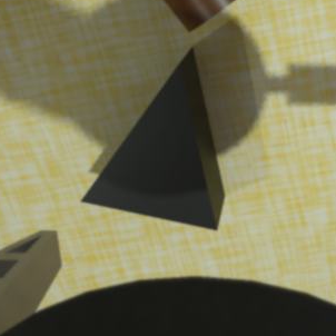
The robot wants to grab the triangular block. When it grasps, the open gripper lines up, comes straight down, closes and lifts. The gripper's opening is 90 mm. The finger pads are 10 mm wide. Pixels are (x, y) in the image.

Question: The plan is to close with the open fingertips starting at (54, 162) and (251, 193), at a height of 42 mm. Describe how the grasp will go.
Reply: The fingers miss it, and close on air.
